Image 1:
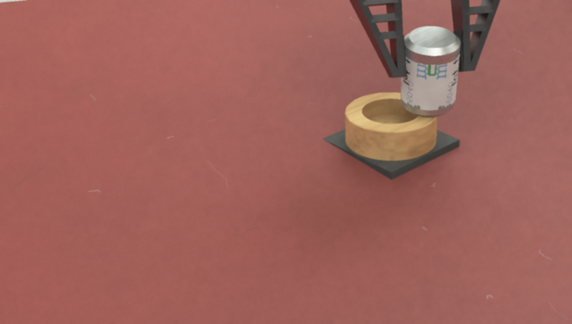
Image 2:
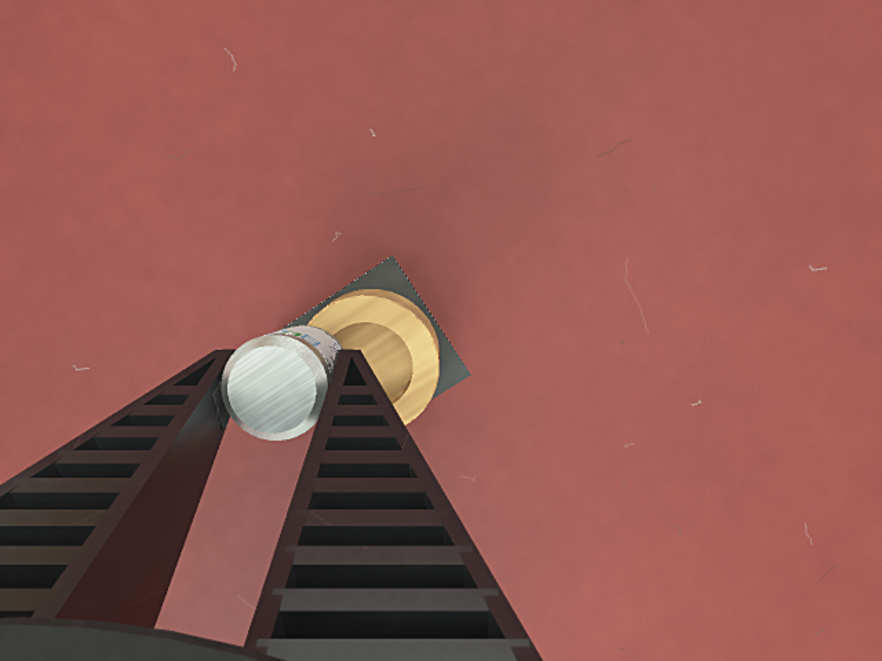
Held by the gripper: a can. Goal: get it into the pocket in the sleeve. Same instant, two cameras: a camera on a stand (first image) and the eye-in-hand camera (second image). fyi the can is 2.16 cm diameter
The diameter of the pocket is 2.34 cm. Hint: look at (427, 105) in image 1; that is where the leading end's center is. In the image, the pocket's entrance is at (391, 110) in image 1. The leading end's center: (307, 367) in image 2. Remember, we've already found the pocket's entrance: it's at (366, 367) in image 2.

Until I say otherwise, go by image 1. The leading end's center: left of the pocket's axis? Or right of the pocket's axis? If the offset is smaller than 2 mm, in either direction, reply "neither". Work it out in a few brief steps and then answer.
Leading end at (427, 105), pocket at (391, 110)
Gap along the axis ≈ 1.3 mm
Pushed straight in, it lands at (427, 108)
Its miss has a component of 36.1 px right
Scale that way ≈ 2.52 px/mm
Offset = 36.1 / 2.52 = 14.3 mm
Answer: right

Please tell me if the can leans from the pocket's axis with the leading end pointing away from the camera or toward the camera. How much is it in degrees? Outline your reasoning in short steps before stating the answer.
If it were straight, the can would be seen about 65° from end-on
It's seen about 58° from end-on
Its rear end leans 65 - 58 = 7° toward the camera, so its leading end points away from the camera
Answer: 7° away

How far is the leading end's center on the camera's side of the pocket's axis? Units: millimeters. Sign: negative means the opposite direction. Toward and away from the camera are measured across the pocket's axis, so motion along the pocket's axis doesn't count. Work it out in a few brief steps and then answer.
Image 1: leading end at (427, 105), pocket at (391, 110)
Image 2: leading end at (307, 367), pocket at (366, 367)
Let g be the gap along the axis, d the offset away from image 1's camera, and s the offset to the right in image 1
s ≈ 14.3 mm
In image 1 it looks 2.4 mm out along the axis: 0.9 g + 0.43 d - 0.01 s = 2.4
In image 2 it looks 6.4 mm out along the axis: 0.3 g + 0.93 d + 0.21 s = 6.4
Solving: g = 1.3 mm, d = 3.2 mm
Answer: -3.2

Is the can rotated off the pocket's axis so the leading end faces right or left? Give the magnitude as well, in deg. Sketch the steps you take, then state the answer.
Leading end at (427, 105)
30 mm back along its center line: (432, 38)
If it were straight, that would be at (430, 34)
The difference has a component of 1.9 px right
At about 2.64 px/mm, that's 1.9 / 2.64 = 0.7 mm
Its rear end leans asin(0.7 / 30) = 1° that way, so its leading end points left
Answer: 1° left
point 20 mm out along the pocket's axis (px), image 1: (391, 64)
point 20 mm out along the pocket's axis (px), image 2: (354, 392)
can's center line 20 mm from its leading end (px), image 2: (286, 380)
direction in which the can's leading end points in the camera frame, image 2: [0.00, -0.08, 1.00]
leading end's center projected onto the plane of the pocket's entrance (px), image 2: (308, 366)
